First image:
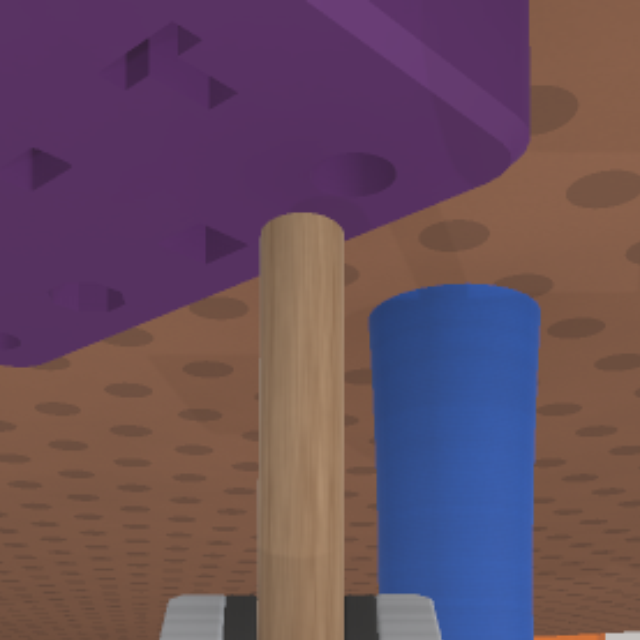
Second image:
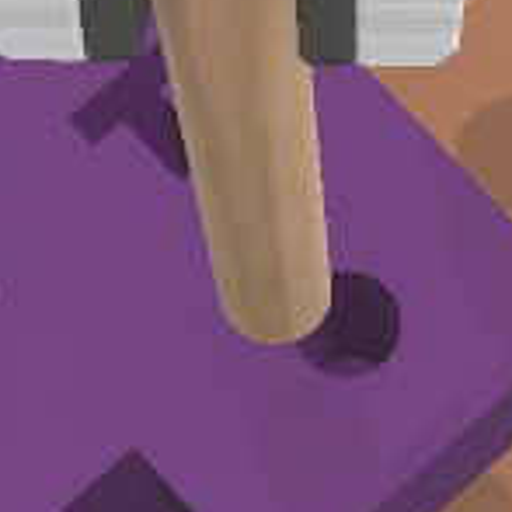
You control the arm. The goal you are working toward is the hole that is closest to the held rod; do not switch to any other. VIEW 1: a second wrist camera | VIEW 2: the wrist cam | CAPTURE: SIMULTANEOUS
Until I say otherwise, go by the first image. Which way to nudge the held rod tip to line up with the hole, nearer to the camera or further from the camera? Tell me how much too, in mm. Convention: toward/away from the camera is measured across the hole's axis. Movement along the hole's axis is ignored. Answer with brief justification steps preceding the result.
The first image: tip at (302, 236), hole at (353, 175)
The second image: tip at (275, 292), hole at (345, 324)
Let g be the gap along the axis, d the offset away from the first image's camera, and s the offset to the right in the first image
s ≈ -4.0 mm
In the first image it looks 4.3 mm out along the axis: 0.89 g + 0.46 d + 0.01 s = 4.3
In the second image it looks 2.2 mm out along the axis: 0.32 g - 0.94 d - 0.08 s = 2.2
Solving: g = 5.0 mm, d = -0.3 mm
Answer: 0.3 mm further
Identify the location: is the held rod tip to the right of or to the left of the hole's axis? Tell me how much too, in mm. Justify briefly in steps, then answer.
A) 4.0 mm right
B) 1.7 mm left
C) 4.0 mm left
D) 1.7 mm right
Tip at (302, 236), hole at (353, 175)
Gap along the axis ≈ 5.0 mm
Pushed straight in, it lands at (302, 174)
Its miss has a component of 50.7 px to the left
Scale that way ≈ 12.54 px/mm
Offset = 50.7 / 12.54 = 4.0 mm
Answer: C
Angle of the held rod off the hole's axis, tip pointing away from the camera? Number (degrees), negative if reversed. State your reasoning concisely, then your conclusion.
If it were straight, the held rod would be seen about 65° from end-on
It's seen about 59° from end-on
Its back end leans 65 - 59 = 6° nearer to the camera, so its tip points further from the camera
Answer: 6
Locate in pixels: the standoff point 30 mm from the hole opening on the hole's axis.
(353, 550)
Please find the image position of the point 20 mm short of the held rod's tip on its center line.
(301, 479)
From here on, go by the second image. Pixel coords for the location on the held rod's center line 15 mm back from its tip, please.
(254, 163)
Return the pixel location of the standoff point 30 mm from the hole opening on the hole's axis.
(325, 110)
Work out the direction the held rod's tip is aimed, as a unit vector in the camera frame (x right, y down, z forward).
[0.00, 0.24, 0.97]
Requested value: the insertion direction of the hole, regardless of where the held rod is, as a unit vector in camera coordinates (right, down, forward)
[0.00, 0.14, 0.99]
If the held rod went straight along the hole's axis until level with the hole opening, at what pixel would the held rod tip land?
(281, 320)
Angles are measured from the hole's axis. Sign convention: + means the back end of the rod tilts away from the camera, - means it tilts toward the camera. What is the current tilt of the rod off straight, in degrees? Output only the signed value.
+6
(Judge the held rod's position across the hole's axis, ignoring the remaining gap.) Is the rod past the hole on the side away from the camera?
Yes
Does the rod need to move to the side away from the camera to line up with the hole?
No
